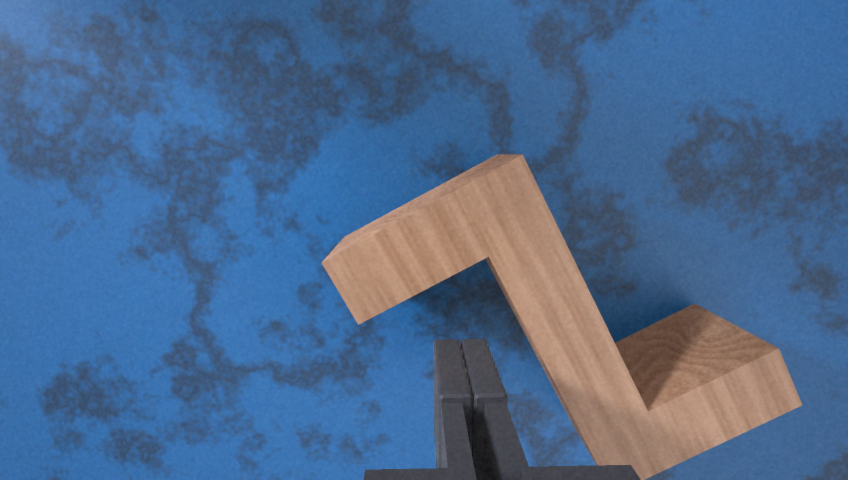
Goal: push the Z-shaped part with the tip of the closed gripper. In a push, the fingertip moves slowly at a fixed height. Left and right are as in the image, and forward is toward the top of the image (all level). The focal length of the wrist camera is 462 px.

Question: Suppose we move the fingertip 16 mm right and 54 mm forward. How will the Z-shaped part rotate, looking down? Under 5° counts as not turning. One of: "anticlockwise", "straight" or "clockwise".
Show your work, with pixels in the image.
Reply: The push goes from [459, 387] to [533, 162].
In the image, it goes mostly up.
The center of mass is at [550, 312]. Projected to the push's height, it's at [564, 328].
The push's line passes left of the center of mass.
Pushing up, left of the center of mass, turns it clockwise.
Answer: clockwise
